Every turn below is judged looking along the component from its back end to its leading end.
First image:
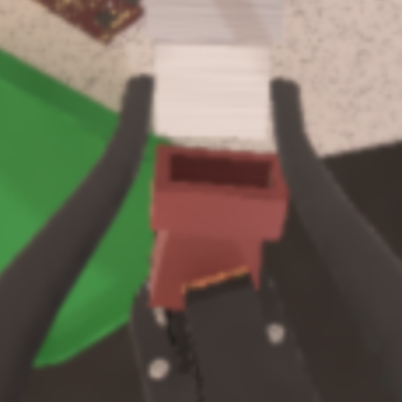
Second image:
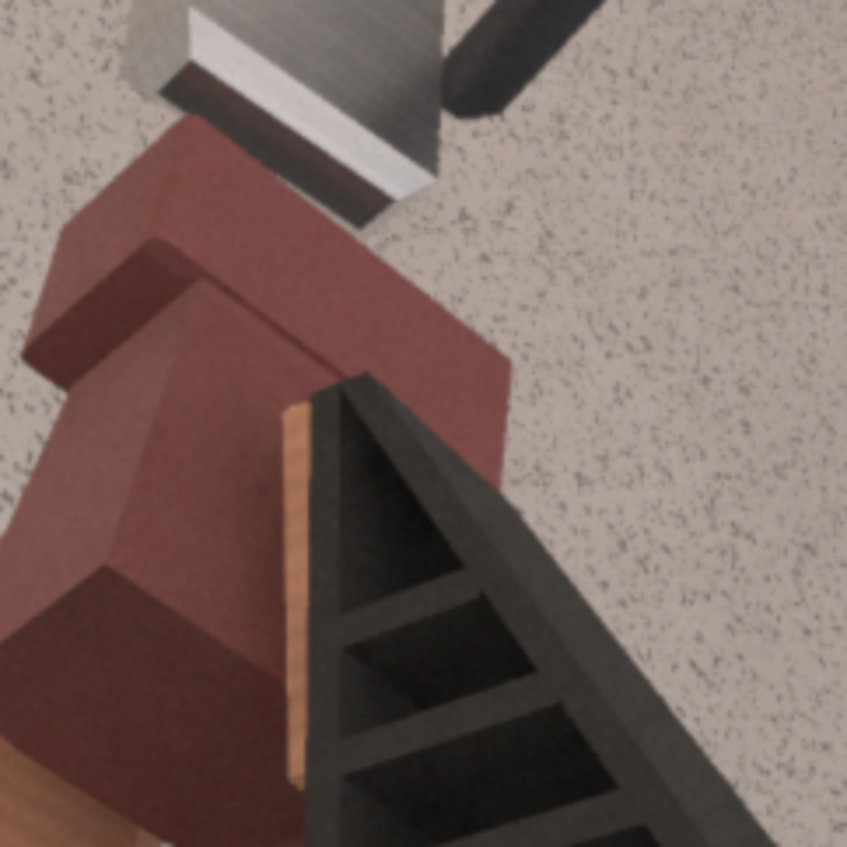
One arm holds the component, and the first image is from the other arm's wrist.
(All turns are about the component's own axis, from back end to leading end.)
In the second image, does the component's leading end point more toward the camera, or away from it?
Away
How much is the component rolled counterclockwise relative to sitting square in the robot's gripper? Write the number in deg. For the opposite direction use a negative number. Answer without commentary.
+15
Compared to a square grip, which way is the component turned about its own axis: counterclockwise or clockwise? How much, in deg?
Counterclockwise, 15°
